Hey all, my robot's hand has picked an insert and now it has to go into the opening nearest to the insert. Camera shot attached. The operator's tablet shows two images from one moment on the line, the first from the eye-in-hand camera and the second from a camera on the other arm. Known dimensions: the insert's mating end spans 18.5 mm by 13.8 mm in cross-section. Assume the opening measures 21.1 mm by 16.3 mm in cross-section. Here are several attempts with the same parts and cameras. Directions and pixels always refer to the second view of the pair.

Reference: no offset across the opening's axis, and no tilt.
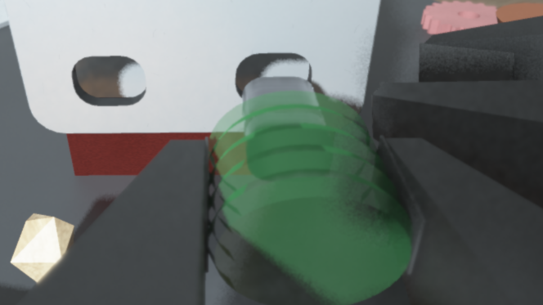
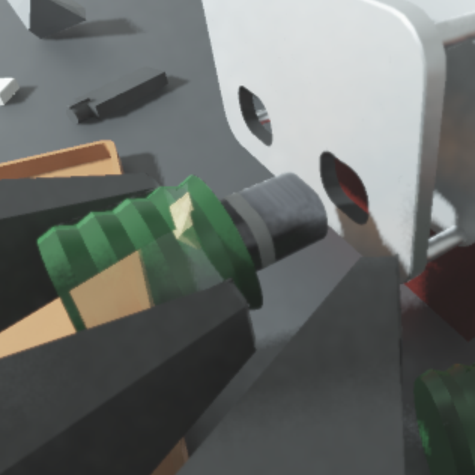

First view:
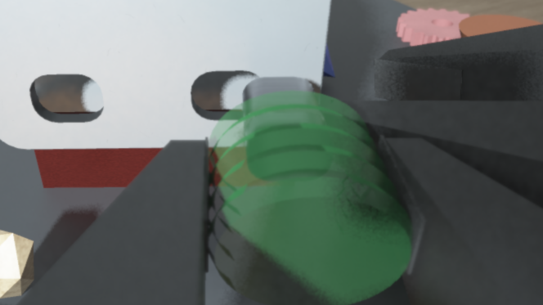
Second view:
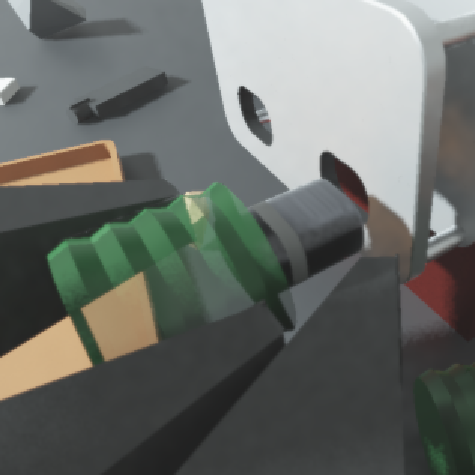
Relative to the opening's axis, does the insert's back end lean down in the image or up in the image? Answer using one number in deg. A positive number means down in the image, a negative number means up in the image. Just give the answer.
-0.4
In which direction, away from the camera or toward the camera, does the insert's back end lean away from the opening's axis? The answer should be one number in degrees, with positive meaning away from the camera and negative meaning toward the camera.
0.4
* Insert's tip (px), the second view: (340, 214)
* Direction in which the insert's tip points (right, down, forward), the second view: [0.81, -0.39, 0.44]

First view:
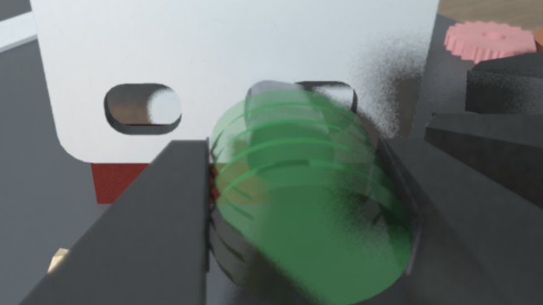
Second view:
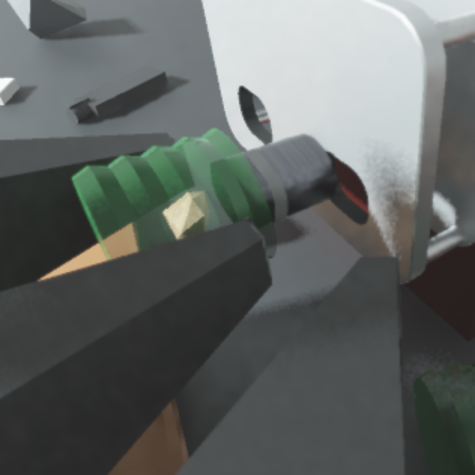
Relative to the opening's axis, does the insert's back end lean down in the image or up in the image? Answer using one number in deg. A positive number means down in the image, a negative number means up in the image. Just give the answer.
-1.9
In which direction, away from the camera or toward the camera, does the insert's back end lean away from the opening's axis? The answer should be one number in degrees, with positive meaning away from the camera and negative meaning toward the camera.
-0.6
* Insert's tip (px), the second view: (317, 165)
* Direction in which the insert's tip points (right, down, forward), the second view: [0.81, -0.36, 0.46]

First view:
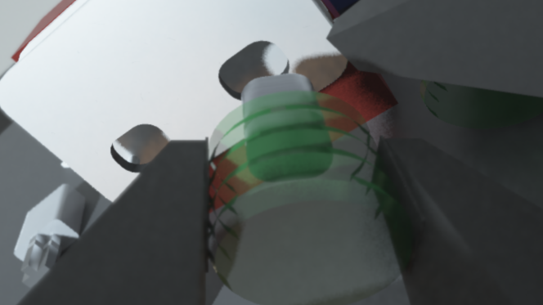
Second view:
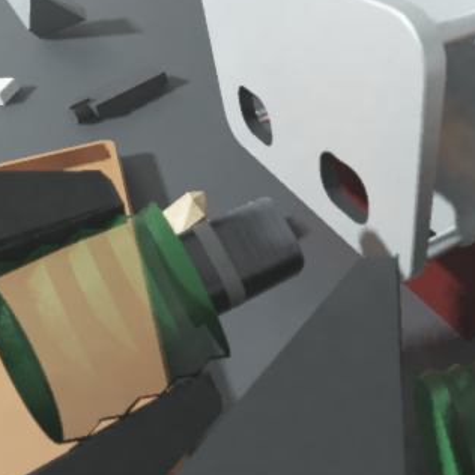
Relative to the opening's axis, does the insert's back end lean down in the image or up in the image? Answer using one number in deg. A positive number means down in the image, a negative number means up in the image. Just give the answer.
0.3
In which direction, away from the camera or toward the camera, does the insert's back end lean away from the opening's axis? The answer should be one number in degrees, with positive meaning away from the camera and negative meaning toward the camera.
1.0
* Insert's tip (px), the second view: (282, 234)
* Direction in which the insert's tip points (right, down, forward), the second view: [0.81, -0.40, 0.43]
